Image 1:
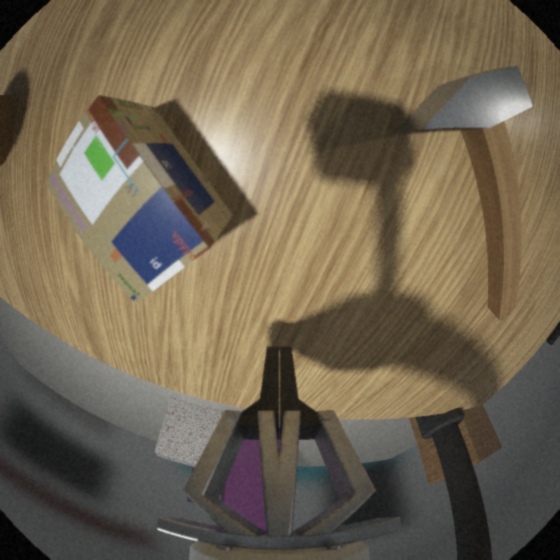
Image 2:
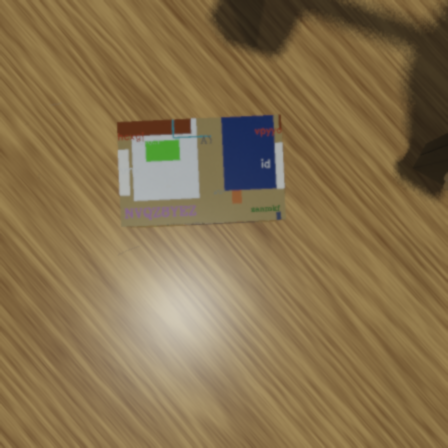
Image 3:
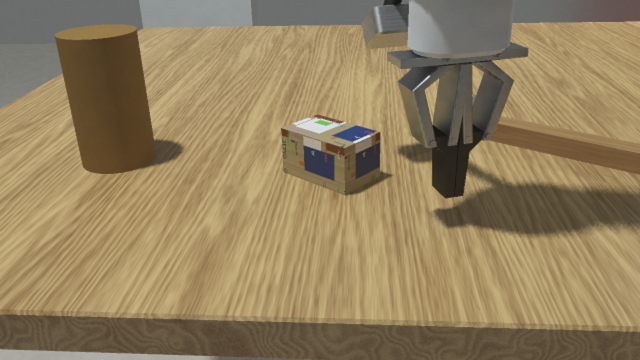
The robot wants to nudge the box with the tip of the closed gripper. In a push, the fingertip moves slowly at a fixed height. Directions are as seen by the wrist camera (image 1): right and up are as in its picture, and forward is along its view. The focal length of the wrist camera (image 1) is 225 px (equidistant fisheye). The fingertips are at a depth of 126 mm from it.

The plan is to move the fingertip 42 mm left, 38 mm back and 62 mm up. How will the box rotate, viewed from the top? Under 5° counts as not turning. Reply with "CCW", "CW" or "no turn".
no turn

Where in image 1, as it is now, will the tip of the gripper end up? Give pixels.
(178, 241)

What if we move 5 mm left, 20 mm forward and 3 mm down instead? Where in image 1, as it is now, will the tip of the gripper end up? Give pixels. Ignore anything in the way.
(271, 351)

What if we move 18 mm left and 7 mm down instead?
(248, 368)
